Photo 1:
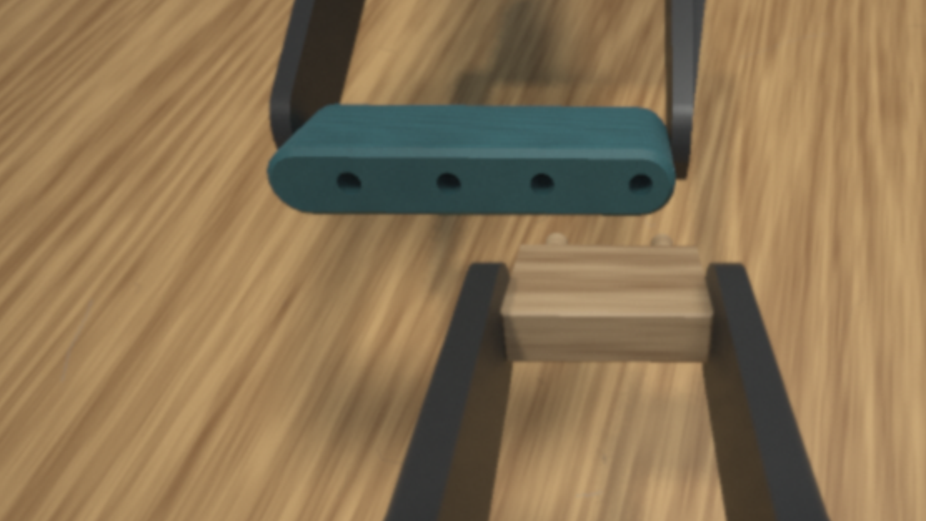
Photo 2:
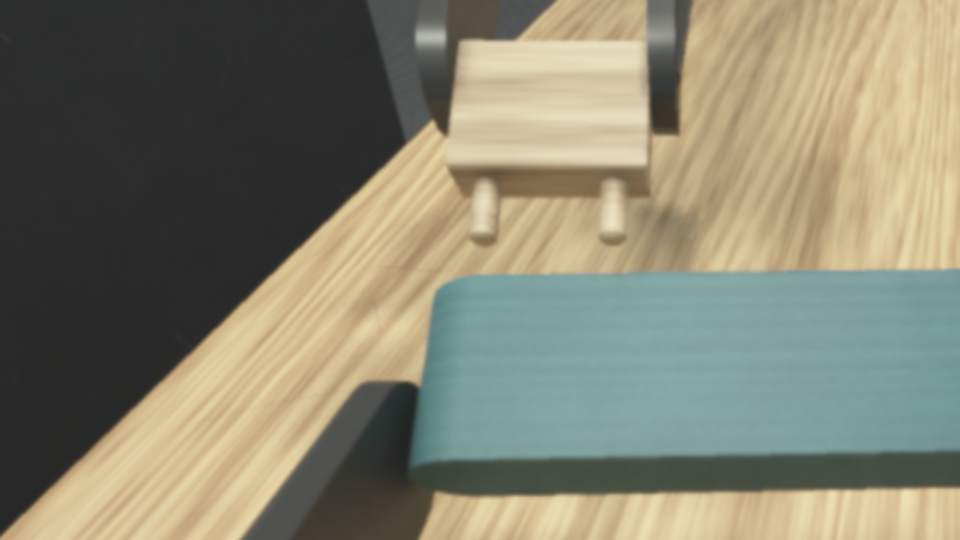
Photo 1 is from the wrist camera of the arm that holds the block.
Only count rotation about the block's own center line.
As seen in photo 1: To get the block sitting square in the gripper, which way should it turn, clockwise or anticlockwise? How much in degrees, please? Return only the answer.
0°

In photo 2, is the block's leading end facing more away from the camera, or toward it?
Toward
